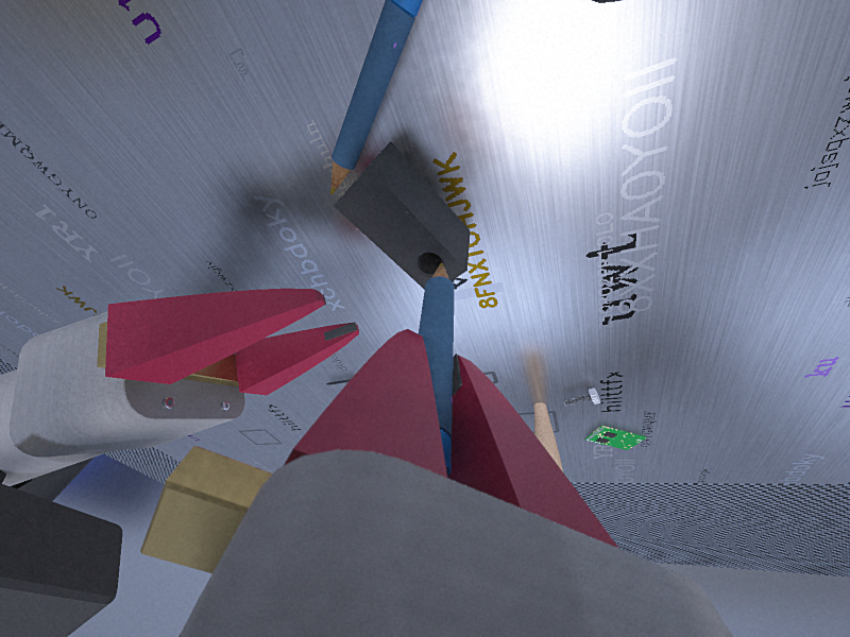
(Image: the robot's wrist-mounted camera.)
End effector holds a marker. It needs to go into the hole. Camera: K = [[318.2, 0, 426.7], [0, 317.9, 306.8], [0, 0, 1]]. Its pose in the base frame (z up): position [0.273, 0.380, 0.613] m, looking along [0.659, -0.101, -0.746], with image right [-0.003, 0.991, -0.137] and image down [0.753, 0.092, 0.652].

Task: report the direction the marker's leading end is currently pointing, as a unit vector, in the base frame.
[0.05, -0.06, -1.00]

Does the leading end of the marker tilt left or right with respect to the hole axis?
left

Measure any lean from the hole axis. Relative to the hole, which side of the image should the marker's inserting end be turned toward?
Right

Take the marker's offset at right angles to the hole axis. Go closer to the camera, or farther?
Farther.

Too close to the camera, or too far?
Too close.

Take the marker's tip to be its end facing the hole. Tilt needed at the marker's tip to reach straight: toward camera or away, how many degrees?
Toward, 3°

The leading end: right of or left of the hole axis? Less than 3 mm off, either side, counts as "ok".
right

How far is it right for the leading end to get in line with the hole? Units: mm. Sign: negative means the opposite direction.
-6

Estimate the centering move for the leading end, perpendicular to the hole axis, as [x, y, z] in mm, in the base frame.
[4.4, -7.2, 0.0]

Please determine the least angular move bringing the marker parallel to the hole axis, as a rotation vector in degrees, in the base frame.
[3, 3, 0]

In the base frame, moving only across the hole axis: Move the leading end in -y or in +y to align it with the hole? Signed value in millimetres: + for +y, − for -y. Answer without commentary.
-7

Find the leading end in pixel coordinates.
x=441, y=264

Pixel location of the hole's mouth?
x=429, y=264

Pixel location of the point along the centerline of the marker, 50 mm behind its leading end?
x=436, y=326

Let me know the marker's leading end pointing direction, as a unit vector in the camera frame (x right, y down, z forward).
[0.08, -0.62, 0.78]

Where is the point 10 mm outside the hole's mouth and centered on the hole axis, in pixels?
x=427, y=275

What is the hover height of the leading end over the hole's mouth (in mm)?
5 mm
